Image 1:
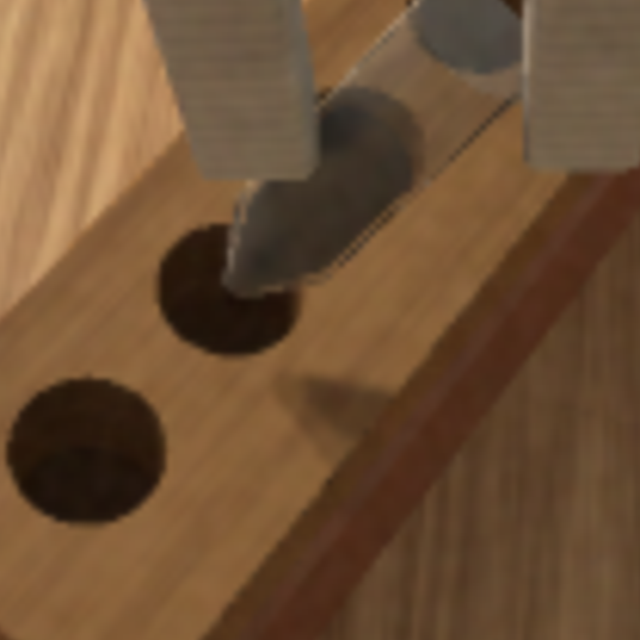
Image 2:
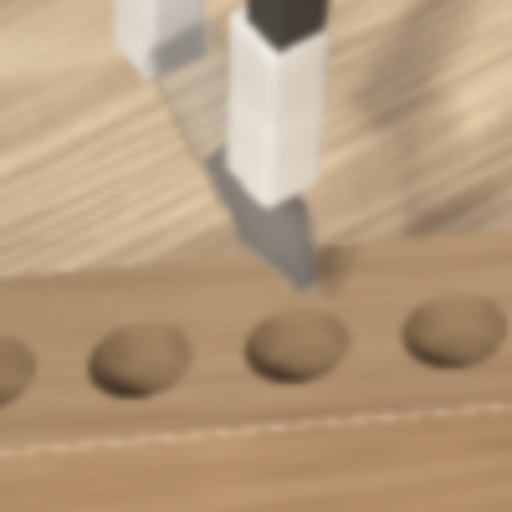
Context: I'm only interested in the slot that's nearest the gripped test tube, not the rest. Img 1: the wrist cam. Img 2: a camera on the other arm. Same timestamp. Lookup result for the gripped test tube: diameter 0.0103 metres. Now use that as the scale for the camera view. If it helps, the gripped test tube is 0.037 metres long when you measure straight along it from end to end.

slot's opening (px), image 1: [230, 288]
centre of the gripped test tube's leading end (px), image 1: [238, 284]
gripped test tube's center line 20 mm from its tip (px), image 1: [356, 162]
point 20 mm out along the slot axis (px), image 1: [250, 178]
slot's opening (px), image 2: [297, 345]
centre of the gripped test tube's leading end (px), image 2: [310, 288]
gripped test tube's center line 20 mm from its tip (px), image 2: [241, 158]
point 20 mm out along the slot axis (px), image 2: [275, 231]
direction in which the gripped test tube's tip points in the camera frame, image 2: [0.39, 0.84, 0.36]
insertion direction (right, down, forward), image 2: [0.08, 0.78, 0.62]
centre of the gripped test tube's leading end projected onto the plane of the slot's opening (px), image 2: [317, 331]
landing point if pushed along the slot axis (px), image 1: [231, 322]

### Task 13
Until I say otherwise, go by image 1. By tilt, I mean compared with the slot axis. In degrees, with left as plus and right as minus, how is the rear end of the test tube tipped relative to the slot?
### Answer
-22°

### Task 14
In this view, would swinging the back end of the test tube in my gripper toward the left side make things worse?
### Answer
No

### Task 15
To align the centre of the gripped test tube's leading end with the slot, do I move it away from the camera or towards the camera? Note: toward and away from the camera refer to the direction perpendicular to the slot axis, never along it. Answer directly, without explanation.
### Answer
away

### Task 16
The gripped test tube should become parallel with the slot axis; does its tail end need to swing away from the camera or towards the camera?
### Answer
towards

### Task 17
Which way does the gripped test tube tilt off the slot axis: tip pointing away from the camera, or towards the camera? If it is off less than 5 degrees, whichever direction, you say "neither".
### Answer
towards

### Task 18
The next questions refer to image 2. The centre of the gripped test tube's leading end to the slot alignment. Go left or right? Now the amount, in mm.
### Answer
3 mm left

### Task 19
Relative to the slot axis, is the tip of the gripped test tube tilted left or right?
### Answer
right
